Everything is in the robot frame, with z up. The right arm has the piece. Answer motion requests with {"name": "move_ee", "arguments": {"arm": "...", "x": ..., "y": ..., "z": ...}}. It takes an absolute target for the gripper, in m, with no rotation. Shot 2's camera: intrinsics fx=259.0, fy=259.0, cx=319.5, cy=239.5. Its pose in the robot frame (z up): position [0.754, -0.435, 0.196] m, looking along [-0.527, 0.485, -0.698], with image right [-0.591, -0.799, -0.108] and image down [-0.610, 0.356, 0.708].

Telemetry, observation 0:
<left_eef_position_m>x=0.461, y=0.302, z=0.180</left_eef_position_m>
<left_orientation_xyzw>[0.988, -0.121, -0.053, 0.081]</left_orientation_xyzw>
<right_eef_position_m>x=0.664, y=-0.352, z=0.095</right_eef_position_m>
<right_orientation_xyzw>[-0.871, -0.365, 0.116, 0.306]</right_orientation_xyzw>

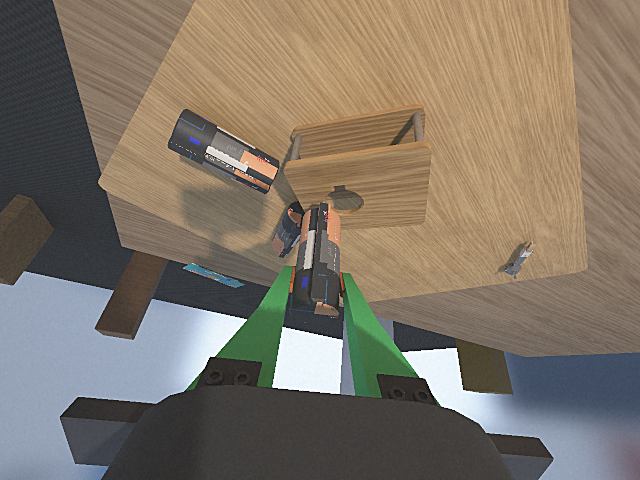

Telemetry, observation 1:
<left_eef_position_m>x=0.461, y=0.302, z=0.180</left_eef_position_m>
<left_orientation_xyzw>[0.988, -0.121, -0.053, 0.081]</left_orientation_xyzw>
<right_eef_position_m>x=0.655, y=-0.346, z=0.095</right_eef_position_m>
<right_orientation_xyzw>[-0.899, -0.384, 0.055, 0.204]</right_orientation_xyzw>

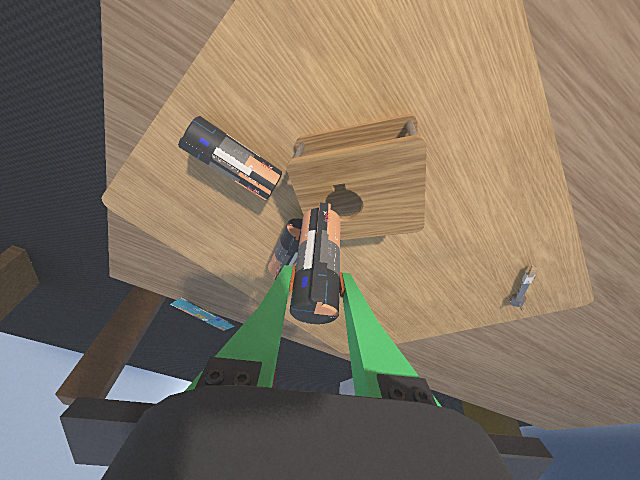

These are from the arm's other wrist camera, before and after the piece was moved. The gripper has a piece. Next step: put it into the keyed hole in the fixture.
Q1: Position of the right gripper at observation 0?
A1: x=0.664, y=-0.352, z=0.095
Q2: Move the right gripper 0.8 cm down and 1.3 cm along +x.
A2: {"name": "move_ee", "arguments": {"arm": "right", "x": 0.668, "y": -0.346, "z": 0.087}}
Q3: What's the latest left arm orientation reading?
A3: [0.988, -0.121, -0.053, 0.081]
